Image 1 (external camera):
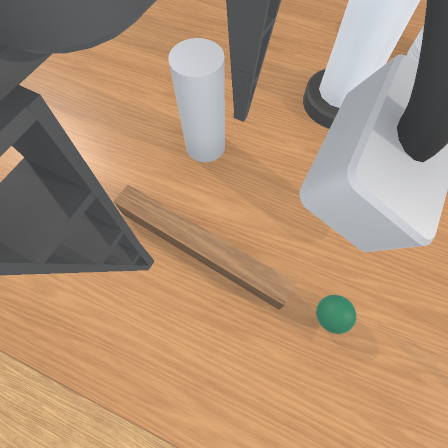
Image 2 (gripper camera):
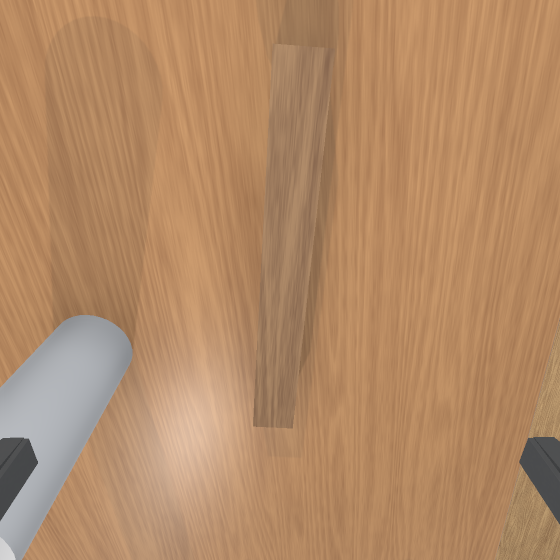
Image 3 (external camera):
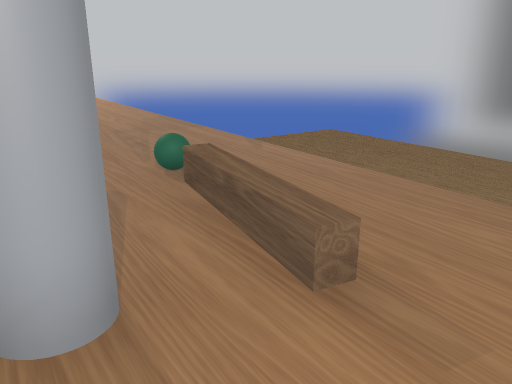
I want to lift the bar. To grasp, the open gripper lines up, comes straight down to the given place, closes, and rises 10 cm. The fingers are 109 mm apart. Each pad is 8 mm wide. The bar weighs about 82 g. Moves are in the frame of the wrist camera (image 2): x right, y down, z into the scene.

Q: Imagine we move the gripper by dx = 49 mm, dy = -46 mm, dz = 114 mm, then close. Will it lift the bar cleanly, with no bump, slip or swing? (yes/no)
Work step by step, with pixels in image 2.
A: Open fingertips: (268, 265) and (479, 265)
Their height above the table: 14 mm
Way in: a finger hits the bar at (265, 285).
Answer: no

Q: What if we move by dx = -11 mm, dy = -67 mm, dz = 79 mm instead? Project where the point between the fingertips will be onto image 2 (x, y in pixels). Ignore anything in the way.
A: (252, 211)

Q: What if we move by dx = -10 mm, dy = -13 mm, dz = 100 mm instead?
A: (258, 331)

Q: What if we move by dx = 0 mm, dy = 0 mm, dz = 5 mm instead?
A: (279, 440)

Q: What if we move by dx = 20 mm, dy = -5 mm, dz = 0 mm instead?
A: (368, 428)

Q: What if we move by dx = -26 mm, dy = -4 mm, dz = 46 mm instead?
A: (203, 380)

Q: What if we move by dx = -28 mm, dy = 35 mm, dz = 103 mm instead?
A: (222, 429)

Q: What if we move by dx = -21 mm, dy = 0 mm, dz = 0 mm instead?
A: (184, 449)

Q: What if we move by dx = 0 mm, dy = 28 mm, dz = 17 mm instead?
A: (279, 526)
